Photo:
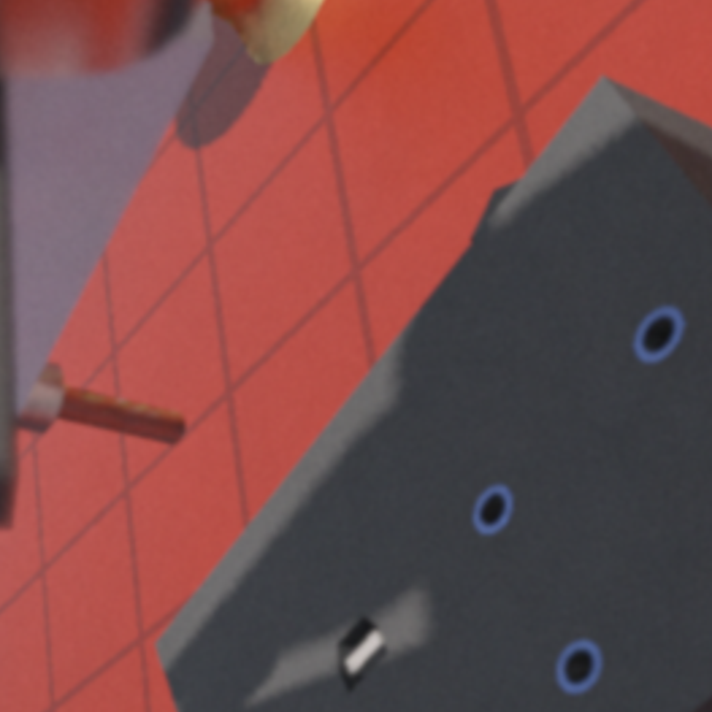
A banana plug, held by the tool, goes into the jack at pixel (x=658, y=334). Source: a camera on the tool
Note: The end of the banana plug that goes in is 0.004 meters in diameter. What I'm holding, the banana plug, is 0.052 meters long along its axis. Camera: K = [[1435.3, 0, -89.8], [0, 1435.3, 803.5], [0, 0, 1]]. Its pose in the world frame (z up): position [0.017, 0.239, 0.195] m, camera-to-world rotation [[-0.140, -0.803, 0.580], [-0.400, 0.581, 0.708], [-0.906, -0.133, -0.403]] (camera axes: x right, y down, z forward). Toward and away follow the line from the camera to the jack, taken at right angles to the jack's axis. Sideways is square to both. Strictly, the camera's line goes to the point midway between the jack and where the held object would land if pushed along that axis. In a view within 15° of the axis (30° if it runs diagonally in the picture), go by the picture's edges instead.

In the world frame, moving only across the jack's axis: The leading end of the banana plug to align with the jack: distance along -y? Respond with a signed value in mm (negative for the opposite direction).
+35.3
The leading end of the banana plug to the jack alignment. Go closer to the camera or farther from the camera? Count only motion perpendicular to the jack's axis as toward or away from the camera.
Closer
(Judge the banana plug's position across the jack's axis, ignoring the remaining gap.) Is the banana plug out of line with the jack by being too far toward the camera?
No
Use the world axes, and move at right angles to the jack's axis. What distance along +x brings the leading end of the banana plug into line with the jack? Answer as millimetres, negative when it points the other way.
-11.6
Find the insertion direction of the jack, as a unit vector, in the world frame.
[0.00, 0.00, -1.00]
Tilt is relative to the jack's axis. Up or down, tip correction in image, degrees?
Down 3°
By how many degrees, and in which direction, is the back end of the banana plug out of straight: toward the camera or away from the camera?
3°, away from the camera
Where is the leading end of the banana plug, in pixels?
(180, 429)
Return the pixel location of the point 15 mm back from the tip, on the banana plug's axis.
(70, 404)
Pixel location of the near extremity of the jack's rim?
(673, 337)
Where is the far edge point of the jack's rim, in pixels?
(644, 331)
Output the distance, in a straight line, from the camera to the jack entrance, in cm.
18.6 cm
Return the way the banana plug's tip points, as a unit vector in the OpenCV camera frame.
[0.93, 0.11, 0.35]
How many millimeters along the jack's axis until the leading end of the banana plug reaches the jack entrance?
37.6 mm
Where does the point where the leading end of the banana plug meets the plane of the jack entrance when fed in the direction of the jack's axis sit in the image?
(415, 497)
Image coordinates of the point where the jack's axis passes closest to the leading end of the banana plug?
(397, 235)
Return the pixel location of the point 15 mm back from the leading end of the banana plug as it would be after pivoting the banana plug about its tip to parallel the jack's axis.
(74, 399)
